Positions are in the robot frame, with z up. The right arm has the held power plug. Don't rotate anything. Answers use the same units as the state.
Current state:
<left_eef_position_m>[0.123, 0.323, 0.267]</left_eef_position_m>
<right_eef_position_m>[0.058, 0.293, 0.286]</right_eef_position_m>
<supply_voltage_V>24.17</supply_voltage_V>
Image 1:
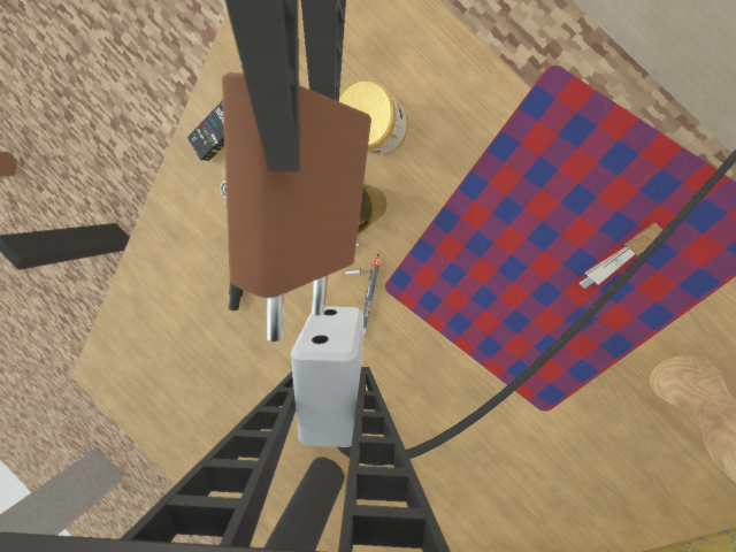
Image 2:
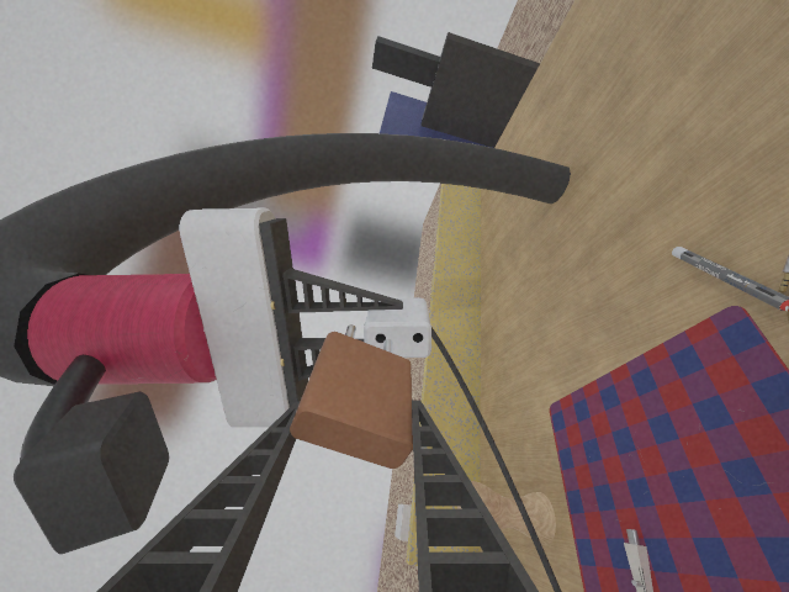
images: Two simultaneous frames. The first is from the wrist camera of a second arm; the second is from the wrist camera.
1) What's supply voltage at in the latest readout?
24.17 V
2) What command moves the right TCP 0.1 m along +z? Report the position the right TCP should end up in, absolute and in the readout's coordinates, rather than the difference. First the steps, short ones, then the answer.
Now at [0.058, 0.293, 0.286]
Move by [0.000, 0.000, 0.100]
x: 0.058 + 0.000 = 0.058
y: 0.293 + 0.000 = 0.293
z: 0.286 + 0.100 = 0.386
So: [0.058, 0.293, 0.386]
